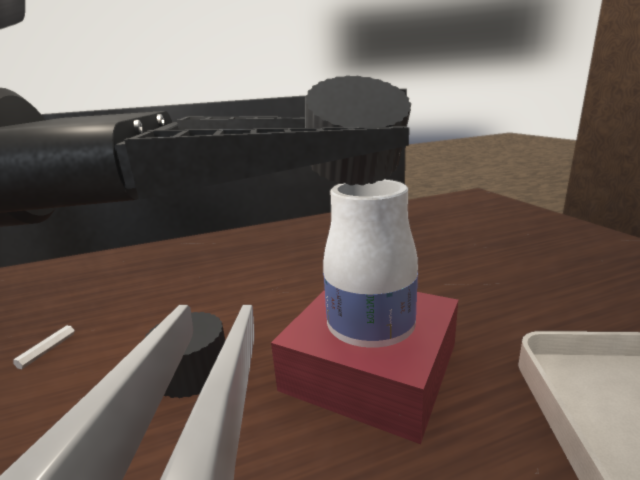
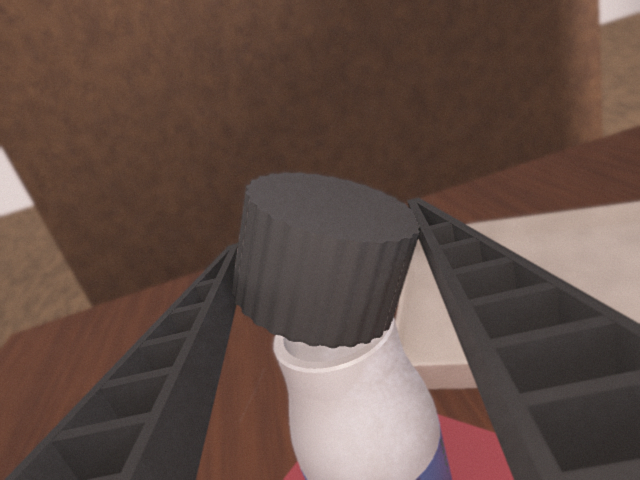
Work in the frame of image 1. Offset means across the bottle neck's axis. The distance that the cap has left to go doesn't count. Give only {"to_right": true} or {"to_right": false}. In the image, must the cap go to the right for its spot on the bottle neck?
{"to_right": true}
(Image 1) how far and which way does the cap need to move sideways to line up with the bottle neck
8 mm right
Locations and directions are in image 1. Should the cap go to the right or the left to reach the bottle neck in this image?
The right
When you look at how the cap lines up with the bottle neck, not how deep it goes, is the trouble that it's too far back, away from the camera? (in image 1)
No
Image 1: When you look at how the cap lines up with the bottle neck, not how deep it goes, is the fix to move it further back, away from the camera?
Yes
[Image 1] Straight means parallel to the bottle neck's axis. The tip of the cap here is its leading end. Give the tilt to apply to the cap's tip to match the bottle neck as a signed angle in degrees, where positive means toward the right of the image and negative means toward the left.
+7°
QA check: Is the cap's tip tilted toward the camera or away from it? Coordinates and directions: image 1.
The tip is tilted 26° away from the camera.
